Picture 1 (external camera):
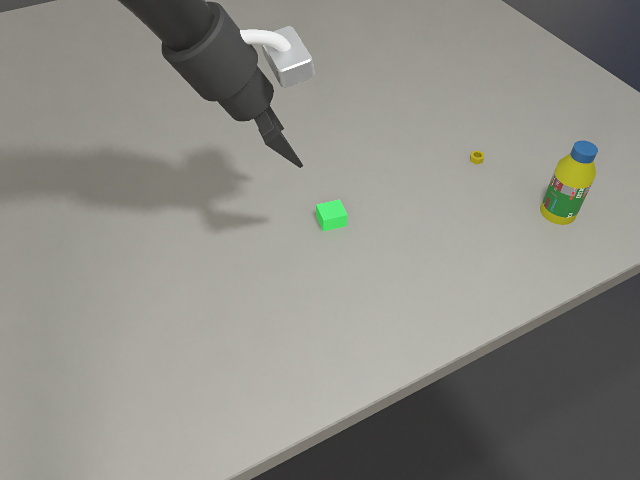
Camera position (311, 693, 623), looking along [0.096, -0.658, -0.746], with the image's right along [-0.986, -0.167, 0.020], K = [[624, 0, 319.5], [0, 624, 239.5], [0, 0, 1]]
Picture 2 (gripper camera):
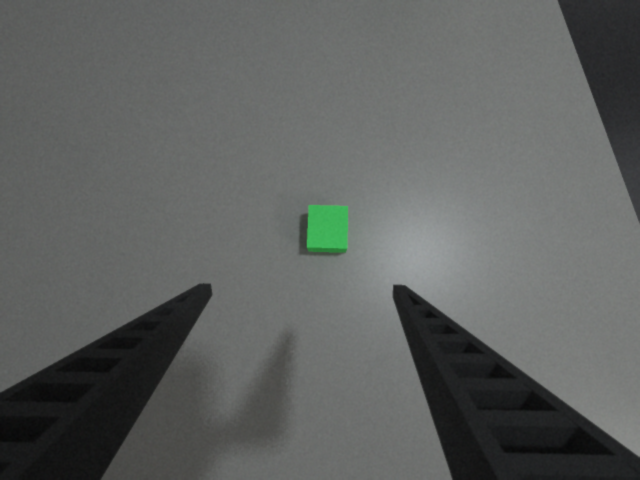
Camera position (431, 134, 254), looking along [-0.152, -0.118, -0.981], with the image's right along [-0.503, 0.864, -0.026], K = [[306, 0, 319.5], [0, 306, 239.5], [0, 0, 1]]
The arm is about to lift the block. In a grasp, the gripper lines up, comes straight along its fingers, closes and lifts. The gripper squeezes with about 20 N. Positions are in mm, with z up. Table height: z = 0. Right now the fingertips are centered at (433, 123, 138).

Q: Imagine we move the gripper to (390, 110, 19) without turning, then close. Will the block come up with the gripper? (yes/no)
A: yes

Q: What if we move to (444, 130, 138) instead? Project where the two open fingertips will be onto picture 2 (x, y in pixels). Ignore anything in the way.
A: (211, 325) and (396, 327)

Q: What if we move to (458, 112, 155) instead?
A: (115, 339) and (332, 342)
